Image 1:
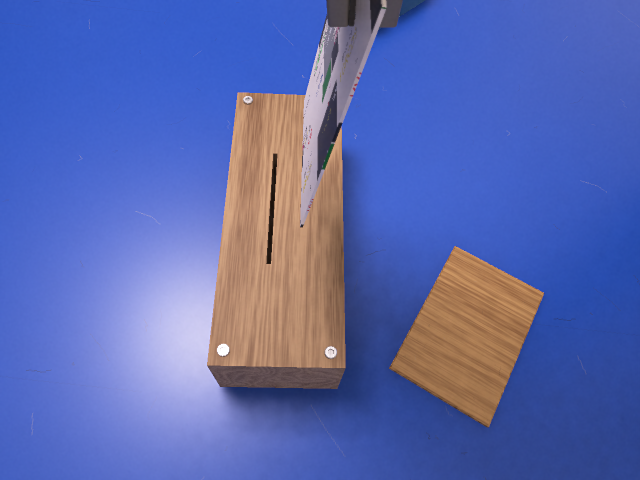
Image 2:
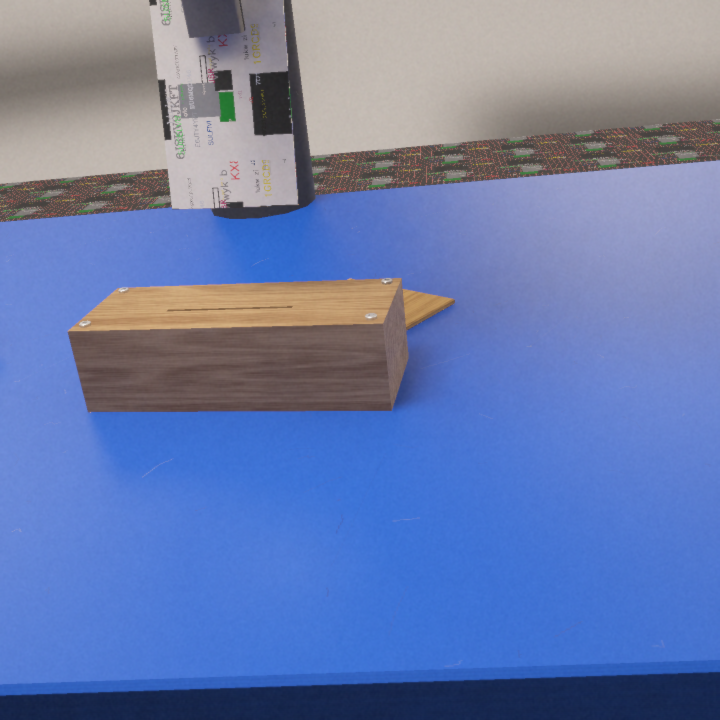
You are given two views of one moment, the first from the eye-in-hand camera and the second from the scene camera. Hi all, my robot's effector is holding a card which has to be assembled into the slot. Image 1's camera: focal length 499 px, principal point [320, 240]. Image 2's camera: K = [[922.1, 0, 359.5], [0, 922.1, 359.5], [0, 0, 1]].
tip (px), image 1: [303, 160]
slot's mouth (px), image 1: [272, 205]
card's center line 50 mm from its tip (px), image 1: [336, 51]
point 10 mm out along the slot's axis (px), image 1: [271, 192]
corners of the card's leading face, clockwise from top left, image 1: [303, 104], [306, 104], [302, 224], [300, 223]
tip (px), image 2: [234, 207]
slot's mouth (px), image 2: [228, 308]
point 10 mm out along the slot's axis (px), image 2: [224, 286]
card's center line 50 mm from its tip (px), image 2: [222, 80]
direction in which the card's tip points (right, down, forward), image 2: [0.06, 0.96, 0.27]
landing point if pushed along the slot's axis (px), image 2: [249, 297]
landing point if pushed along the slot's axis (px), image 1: [301, 216]
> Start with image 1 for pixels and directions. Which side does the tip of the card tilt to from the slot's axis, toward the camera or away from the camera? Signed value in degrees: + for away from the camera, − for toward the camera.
1.5
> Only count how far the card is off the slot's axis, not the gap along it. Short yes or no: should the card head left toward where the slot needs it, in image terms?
Yes
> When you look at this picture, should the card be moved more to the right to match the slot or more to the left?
left
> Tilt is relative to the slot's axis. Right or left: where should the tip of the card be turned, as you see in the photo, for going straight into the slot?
right
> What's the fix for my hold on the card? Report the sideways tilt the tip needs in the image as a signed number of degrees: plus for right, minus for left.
8.9°
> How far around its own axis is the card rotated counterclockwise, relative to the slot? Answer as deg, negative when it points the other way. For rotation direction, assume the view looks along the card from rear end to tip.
0.0
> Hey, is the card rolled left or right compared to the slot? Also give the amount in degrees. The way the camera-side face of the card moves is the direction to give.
0.0°
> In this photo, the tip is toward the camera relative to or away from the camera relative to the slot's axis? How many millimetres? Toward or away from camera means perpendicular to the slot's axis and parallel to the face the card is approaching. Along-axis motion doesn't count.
toward, 6 mm
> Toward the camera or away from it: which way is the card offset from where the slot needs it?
Toward
